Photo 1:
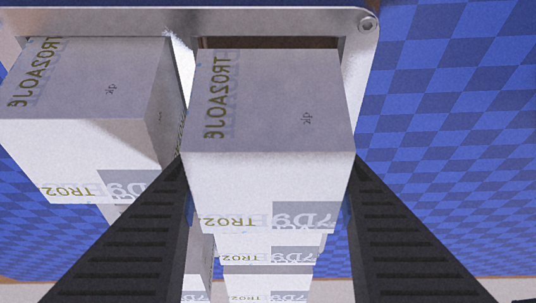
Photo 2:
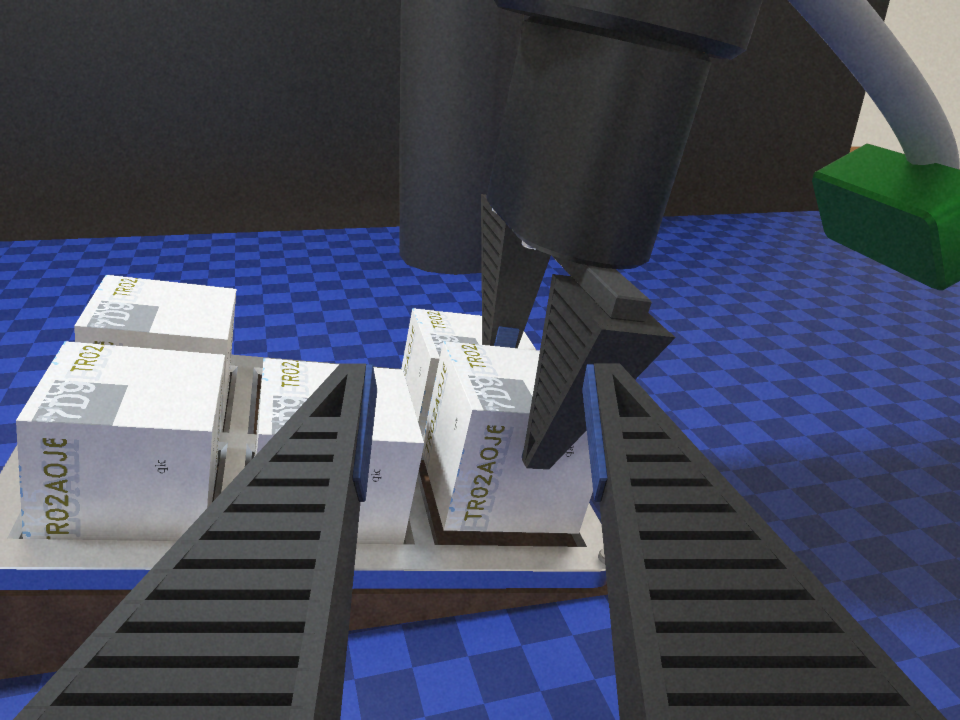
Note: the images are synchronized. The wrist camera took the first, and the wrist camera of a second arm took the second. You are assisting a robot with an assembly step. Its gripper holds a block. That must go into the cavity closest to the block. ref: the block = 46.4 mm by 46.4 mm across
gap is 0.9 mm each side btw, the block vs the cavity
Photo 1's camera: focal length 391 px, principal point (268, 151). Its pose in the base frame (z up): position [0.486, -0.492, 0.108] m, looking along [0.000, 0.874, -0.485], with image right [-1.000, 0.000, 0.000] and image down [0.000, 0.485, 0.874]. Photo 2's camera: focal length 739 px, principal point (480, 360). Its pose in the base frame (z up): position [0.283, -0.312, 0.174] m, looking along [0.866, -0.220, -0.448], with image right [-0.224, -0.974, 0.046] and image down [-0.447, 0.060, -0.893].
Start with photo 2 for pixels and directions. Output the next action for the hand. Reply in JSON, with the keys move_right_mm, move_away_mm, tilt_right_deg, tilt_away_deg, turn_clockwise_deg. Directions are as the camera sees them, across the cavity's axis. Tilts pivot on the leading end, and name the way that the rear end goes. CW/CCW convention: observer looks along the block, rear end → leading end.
{"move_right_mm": 0.0, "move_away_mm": -0.1, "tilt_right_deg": 0, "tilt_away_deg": 0, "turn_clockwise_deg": 0}
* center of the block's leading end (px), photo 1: (267, 99)
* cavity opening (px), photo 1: (268, 93)
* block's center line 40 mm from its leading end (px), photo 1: (268, 187)
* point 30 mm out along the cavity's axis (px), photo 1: (268, 155)
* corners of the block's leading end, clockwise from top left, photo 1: (198, 48), (337, 48), (322, 138), (213, 138)
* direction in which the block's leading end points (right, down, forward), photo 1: [0.00, -0.78, 0.62]
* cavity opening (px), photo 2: (493, 496)
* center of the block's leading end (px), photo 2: (495, 489)
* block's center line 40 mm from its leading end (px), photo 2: (522, 389)
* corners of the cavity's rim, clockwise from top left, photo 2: (416, 455), (537, 461), (579, 542), (439, 540)
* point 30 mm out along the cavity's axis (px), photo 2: (512, 423)
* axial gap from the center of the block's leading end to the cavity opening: 3.1 mm
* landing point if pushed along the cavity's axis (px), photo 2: (493, 496)
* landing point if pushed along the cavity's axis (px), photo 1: (267, 93)
